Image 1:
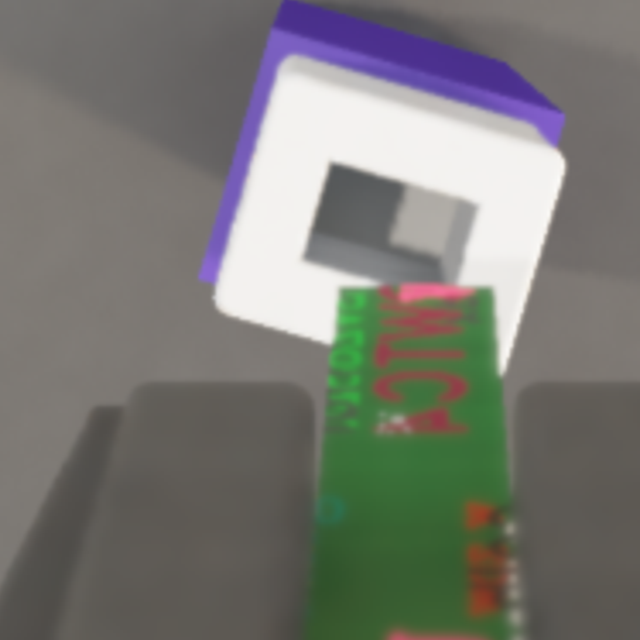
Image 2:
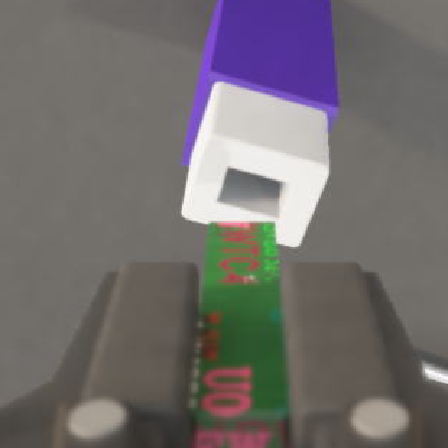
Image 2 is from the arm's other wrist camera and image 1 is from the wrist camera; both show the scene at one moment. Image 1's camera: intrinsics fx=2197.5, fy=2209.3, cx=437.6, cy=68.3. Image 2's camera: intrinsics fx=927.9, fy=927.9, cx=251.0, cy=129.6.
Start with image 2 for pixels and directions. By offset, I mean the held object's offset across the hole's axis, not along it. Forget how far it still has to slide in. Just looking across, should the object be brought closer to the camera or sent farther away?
farther away
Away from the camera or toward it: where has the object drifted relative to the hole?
Toward it
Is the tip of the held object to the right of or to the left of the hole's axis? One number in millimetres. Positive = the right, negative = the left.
-1.4
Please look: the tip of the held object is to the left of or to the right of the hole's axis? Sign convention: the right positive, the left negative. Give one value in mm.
-1.4
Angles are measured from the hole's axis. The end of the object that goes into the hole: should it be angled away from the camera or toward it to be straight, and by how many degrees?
Toward the camera, 13.0°
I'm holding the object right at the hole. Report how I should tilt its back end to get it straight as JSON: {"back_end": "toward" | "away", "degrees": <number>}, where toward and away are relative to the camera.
{"back_end": "away", "degrees": 13.0}
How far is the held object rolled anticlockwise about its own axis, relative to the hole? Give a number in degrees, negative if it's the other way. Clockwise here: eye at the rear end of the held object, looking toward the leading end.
16.8
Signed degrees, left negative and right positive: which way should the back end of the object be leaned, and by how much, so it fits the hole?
-1.9°
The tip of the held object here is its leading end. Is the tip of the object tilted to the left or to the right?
The tip is tilted to the left.
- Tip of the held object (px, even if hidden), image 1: [416, 326]
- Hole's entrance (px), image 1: [389, 232]
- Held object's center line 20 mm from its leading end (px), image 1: [414, 473]
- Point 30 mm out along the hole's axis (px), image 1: [405, 309]
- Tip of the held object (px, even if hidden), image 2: [242, 238]
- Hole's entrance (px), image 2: [254, 193]
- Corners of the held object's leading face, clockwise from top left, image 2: [213, 223], [271, 223], [271, 254], [213, 254]
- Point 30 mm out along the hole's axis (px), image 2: [245, 311]
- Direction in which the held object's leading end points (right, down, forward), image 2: [-0.01, -0.30, 0.96]
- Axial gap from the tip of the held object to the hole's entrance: 17.5 mm
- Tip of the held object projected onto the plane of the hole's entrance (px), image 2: [247, 176]
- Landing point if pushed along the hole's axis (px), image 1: [405, 280]
